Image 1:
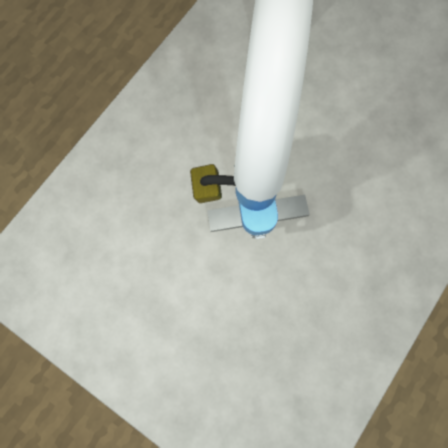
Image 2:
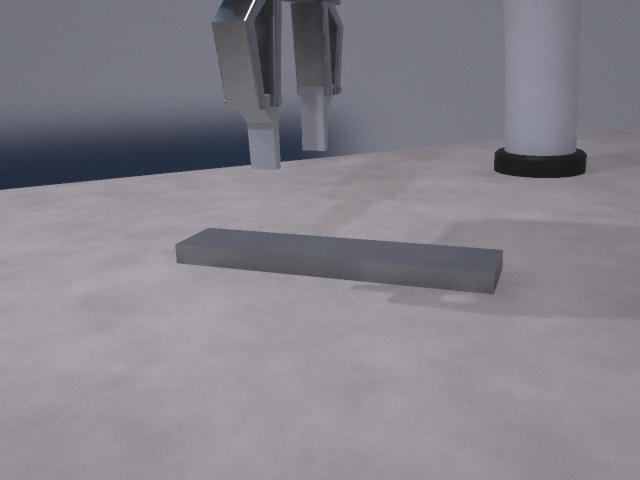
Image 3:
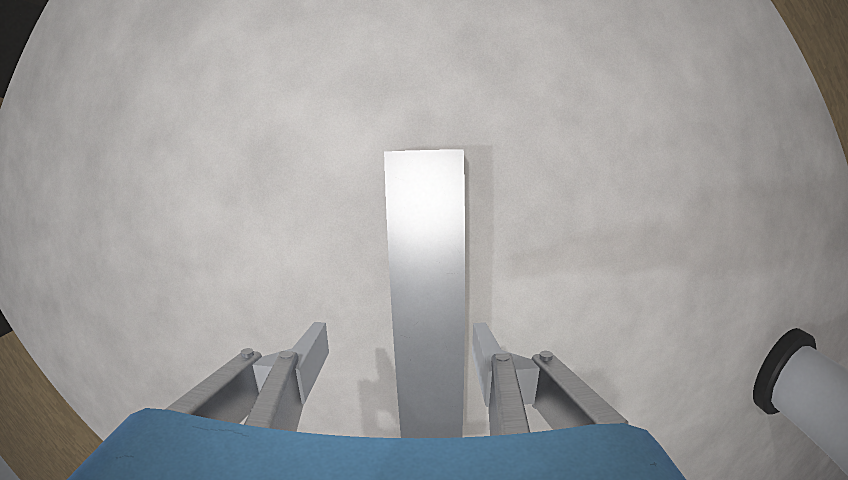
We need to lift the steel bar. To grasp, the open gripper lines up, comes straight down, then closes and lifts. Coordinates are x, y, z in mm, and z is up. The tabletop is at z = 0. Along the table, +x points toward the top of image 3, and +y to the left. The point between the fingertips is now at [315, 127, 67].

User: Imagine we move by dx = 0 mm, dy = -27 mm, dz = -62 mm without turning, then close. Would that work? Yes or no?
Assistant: No

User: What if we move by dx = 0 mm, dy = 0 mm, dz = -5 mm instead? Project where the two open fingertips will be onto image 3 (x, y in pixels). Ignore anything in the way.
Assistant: [330, 333] and [471, 333]

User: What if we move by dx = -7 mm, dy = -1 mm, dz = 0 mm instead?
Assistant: [331, 352] and [474, 352]

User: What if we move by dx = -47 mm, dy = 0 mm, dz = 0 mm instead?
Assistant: [338, 423] and [466, 424]

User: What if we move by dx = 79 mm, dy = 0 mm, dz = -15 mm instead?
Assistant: [326, 147] and [473, 145]
